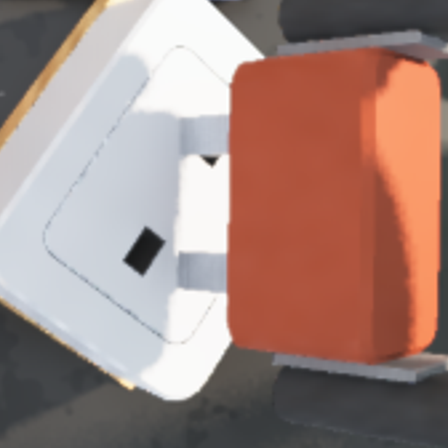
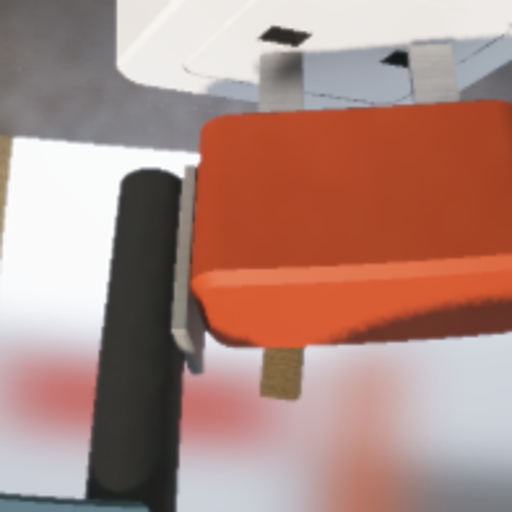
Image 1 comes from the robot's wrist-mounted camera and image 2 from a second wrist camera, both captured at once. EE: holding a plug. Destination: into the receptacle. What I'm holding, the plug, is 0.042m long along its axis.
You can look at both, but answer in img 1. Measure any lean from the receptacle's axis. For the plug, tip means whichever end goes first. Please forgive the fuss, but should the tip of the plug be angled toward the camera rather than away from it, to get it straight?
No
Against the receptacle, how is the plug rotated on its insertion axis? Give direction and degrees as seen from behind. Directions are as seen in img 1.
Anticlockwise 34°
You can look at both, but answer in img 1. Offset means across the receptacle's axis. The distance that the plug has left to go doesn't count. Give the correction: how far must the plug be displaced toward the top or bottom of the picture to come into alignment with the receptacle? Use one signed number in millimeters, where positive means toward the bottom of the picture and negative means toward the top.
-0.9 mm
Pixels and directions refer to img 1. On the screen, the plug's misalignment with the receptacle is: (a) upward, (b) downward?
(b) downward
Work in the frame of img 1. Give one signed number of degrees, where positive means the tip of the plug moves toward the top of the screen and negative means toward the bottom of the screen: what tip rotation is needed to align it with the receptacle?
5
